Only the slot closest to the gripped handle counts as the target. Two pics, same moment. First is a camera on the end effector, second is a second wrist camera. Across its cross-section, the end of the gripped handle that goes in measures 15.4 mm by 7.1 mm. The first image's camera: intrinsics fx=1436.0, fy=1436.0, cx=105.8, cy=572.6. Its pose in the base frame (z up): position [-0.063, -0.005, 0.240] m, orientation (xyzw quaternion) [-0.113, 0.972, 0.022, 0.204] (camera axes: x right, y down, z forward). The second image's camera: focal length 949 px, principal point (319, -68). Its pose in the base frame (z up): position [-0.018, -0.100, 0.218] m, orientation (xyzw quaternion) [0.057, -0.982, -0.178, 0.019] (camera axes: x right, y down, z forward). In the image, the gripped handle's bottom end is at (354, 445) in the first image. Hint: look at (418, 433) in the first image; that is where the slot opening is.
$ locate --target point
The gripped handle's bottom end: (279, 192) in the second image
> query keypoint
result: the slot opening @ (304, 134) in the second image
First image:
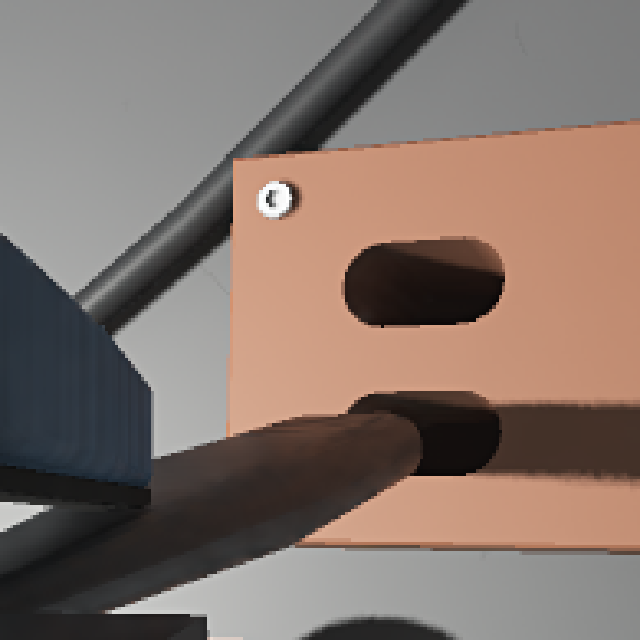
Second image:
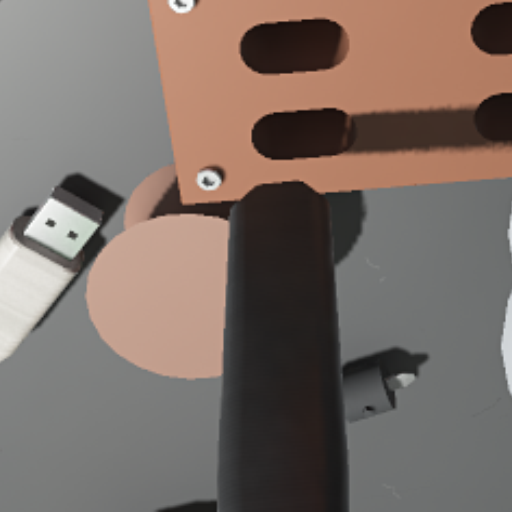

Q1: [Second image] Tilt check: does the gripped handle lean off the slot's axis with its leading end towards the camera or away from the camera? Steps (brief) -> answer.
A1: If it were straight, the gripped handle would be seen about 36° from end-on
It's seen about 46° from end-on
Its back end leans 46 - 36 = 10° away from the camera, so its leading end points towards the camera
So: Towards
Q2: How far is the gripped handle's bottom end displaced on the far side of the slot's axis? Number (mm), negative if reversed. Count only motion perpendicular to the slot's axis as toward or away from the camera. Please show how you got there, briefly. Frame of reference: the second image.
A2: The second image: leading end at (279, 192), slot at (304, 134)
The first image: leading end at (354, 445), slot at (418, 433)
Let g be the gap along the axis, d the offset away from the second image's camera, and s the offset to the right in the second image
s ≈ -3.7 mm
In the second image it looks 8.8 mm out along the axis: 0.54 g + 0.84 d + 0.02 s = 8.8
In the first image it looks 3.8 mm across the axis (down is positive): 0.95 d - 0.32 s = 3.8
Solving: g = 12.1 mm, d = 2.8 mm
So: 2.8
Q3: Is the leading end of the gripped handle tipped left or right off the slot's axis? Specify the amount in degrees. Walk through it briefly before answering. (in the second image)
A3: Leading end at (279, 192)
30 mm back along its center line: (281, 366)
If it were straight, that would be at (274, 337)
The difference has a component of 7.7 px right
At about 7.88 px/mm, that's 7.7 / 7.88 = 1.0 mm
Its back end leans asin(1.0 / 30) = 2° that way, so its leading end points left
So: Left, 2°
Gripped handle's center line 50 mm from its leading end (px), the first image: (191, 513)
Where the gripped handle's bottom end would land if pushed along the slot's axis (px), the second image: (281, 148)
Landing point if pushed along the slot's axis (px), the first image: (381, 454)
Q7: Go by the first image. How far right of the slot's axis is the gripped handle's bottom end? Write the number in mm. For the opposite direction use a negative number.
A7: -4.1
